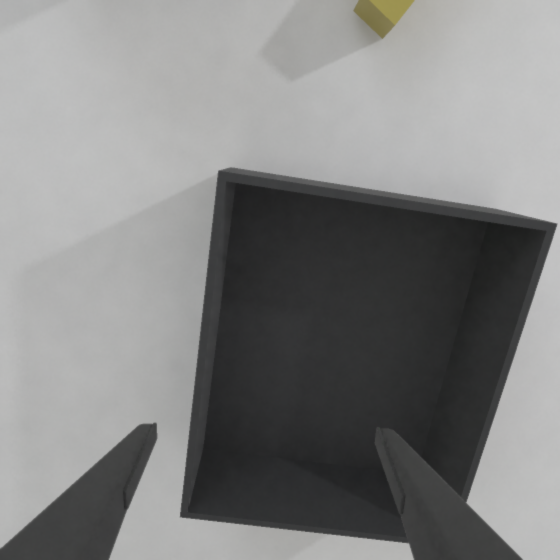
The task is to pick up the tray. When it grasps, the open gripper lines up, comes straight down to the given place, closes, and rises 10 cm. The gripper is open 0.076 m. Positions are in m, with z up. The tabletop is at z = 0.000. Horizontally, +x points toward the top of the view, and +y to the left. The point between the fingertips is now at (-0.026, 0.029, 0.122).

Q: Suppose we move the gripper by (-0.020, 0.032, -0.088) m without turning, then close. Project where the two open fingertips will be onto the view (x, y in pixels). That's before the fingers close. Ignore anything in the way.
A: (143, 365) and (281, 369)

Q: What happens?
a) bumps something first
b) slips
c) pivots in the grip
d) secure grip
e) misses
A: d
